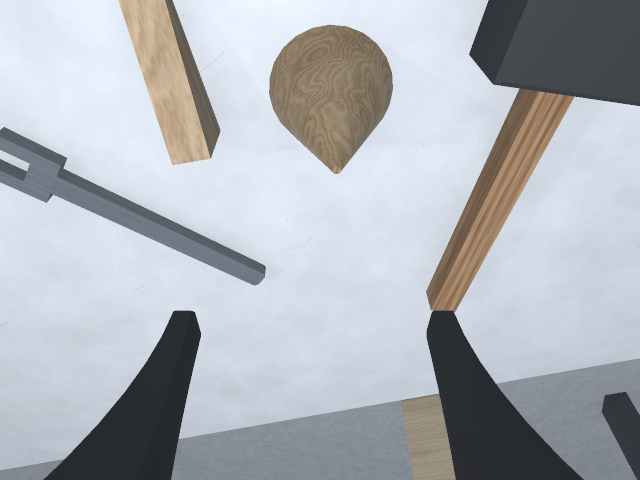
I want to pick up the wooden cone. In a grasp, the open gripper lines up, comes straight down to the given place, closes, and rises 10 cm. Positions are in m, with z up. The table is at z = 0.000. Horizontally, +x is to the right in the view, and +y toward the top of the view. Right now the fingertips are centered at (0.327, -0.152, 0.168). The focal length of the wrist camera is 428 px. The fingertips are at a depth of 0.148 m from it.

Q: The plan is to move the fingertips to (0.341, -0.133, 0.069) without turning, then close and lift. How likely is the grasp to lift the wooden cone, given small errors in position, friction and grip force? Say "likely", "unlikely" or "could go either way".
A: could go either way
